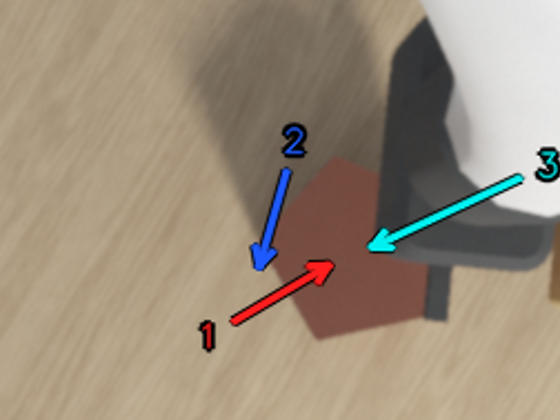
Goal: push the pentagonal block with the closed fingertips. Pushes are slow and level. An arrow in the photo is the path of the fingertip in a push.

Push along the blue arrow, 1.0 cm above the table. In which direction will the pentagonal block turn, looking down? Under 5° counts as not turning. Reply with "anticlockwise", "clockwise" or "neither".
anticlockwise
